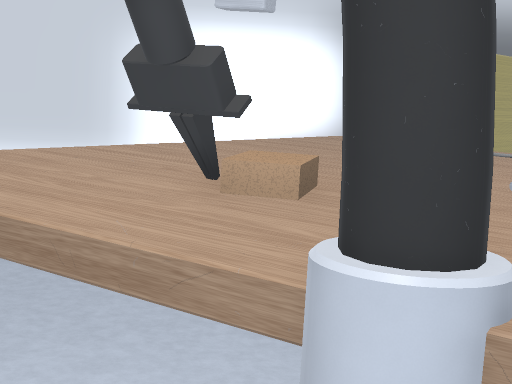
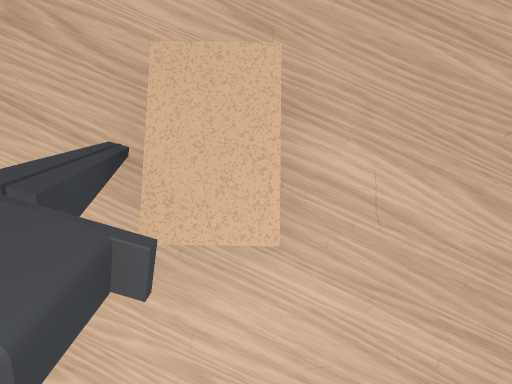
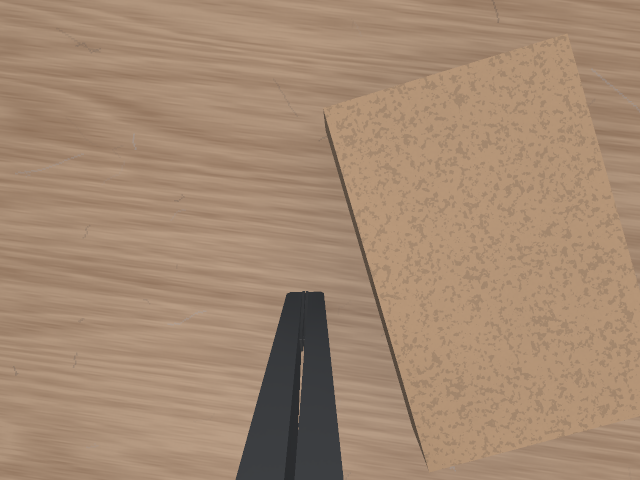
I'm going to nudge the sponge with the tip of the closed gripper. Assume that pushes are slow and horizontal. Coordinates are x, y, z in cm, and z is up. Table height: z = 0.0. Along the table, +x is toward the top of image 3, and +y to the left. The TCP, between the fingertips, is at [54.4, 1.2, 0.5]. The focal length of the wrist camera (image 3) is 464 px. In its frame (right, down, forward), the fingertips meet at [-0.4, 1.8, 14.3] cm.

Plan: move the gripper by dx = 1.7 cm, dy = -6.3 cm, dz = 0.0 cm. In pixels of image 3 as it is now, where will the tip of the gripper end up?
[513, 242]

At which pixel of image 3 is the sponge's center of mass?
[480, 253]

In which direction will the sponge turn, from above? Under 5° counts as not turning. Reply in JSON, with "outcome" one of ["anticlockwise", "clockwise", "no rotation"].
{"outcome": "no rotation"}
